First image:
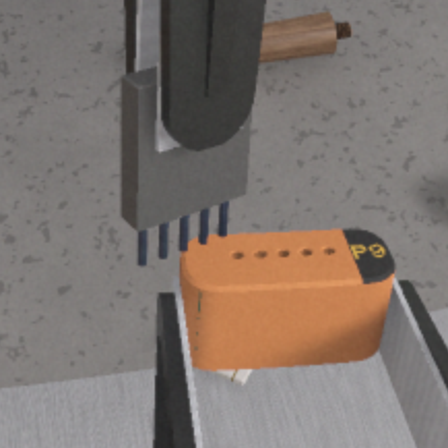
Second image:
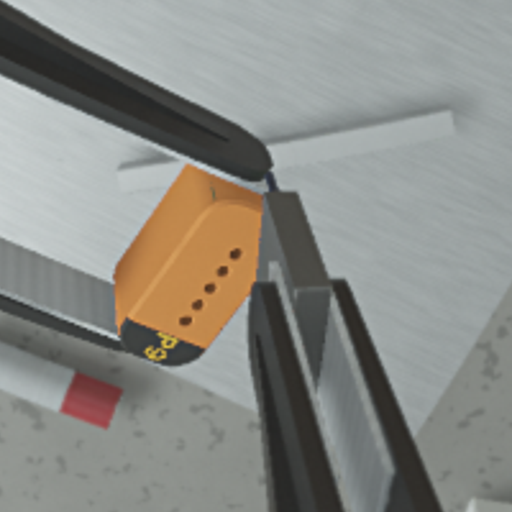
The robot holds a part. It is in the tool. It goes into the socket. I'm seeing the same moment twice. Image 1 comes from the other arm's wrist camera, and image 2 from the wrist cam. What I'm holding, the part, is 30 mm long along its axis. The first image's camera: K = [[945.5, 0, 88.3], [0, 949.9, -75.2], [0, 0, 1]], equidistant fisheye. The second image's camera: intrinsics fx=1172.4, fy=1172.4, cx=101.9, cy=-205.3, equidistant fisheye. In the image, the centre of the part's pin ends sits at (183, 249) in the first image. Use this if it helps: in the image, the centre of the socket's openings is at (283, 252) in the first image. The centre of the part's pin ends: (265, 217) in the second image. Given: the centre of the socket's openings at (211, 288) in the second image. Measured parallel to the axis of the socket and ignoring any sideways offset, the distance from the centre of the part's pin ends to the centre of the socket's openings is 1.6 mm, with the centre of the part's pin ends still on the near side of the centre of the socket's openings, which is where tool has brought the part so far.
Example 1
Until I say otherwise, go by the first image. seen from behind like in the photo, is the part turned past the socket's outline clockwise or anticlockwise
anticlockwise

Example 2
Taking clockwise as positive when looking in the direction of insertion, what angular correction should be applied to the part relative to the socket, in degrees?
28°

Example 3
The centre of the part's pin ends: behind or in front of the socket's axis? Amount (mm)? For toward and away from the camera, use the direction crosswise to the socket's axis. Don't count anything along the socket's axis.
3 mm in front

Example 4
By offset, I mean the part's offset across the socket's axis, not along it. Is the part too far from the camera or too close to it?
Too close to the camera, by 3 mm.
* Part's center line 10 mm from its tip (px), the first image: (185, 192)
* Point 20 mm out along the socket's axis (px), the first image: (296, 136)
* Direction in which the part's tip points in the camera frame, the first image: [0.01, 0.96, 0.28]
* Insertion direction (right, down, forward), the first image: [0.00, 0.96, 0.27]
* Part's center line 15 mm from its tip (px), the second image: (284, 278)
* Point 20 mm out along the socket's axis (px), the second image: (229, 376)
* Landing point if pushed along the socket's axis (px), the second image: (263, 211)
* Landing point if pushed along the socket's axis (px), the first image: (182, 258)

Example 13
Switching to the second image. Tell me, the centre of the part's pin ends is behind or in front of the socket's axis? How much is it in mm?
11 mm in front

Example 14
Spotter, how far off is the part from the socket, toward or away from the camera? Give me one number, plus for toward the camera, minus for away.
+11 mm
